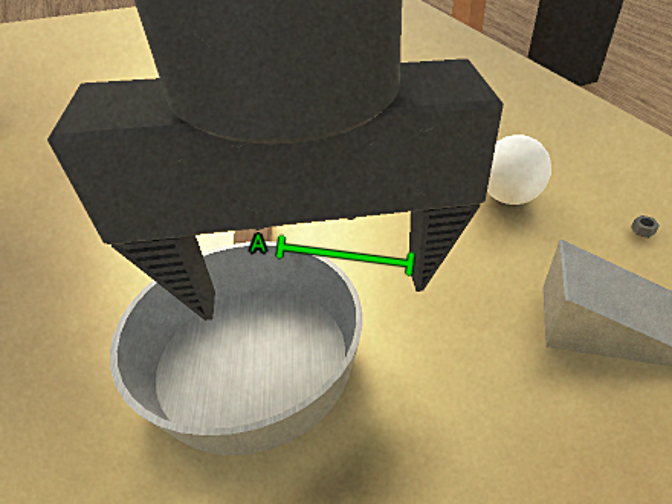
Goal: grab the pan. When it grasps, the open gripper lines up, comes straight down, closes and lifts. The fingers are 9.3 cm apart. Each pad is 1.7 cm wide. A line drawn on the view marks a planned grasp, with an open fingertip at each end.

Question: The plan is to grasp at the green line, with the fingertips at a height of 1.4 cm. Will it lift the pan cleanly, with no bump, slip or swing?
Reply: No
